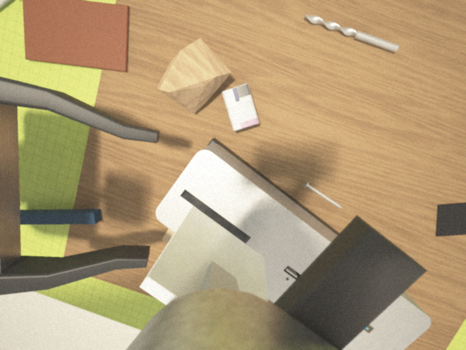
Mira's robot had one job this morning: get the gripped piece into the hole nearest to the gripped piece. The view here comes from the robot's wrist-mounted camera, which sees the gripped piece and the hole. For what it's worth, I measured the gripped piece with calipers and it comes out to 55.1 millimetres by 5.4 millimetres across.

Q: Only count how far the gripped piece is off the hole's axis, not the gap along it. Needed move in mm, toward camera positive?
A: 4 mm
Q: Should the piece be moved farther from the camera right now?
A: No
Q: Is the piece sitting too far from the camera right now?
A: Yes
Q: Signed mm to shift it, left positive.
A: 9 mm
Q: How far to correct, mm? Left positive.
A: 9 mm
